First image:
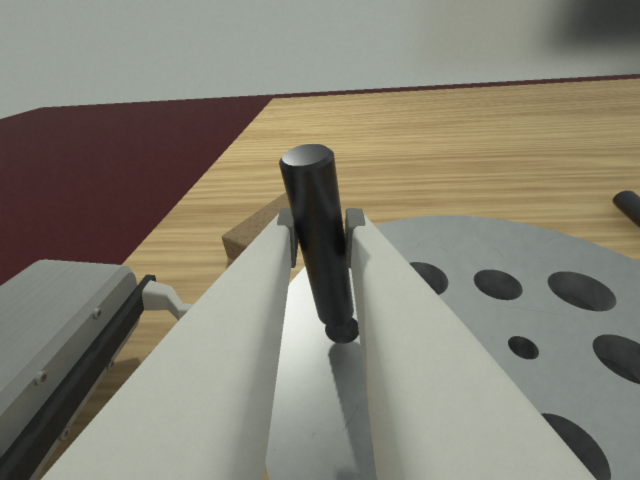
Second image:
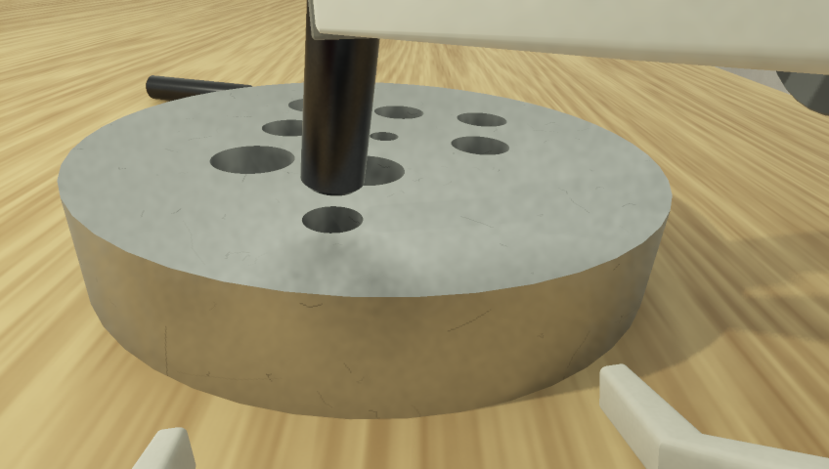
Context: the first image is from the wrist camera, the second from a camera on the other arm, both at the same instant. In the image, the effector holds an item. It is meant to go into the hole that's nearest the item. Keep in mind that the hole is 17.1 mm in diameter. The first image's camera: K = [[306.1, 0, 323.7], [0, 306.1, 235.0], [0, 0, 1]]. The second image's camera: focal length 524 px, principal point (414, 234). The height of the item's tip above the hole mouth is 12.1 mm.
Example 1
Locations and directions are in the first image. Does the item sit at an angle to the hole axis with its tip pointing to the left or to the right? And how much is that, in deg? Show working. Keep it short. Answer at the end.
Tip at (335, 312)
50 mm back along its center line: (319, 228)
If it were straight, that would be at (330, 220)
The difference has a component of 10.9 px to the left
At about 2.76 px/mm, that's 10.9 / 2.76 = 3.9 mm
Its upper end leans asin(3.9 / 50) = 4° that way, so its tip points to the right
Final answer: Right, 4°
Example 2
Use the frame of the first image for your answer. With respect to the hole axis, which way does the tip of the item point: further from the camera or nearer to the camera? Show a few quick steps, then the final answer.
Tip at (335, 312)
50 mm back along its center line: (319, 228)
If it were straight, that would be at (330, 220)
The difference has a component of 6.8 px nearer to the camera
At about 1.49 px/mm, that's 6.8 / 1.49 = 4.6 mm
Its upper end leans asin(4.6 / 50) = 5° that way, so its tip points further from the camera
Final answer: Further
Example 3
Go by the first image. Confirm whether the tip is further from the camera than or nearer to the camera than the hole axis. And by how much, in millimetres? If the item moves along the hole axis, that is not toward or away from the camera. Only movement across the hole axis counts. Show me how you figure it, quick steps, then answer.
The first image: tip at (335, 312), hole at (342, 328)
The second image: tip at (332, 183), hole at (332, 219)
Let g be the gap along the axis, d the offset away from the first image's camera, and s the offset to the right in the first image
s ≈ -2.7 mm
In the first image it looks 7.1 mm out along the axis: 0.62 g + 0.79 d + 0.01 s = 7.1
In the second image it looks 9.6 mm out along the axis: 0.9 g + 0.05 d + 0.44 s = 9.6
Solving: g = 12.0 mm, d = -0.4 mm
Final answer: Nearer, 0.4 mm
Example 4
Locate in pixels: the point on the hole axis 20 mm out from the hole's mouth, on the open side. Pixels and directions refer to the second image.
(331, 151)
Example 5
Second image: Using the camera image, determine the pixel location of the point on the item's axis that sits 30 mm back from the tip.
(340, 70)
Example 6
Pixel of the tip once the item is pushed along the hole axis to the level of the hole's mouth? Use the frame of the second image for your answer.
(333, 223)
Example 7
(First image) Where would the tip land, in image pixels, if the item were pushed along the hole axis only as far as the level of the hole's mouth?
(336, 329)
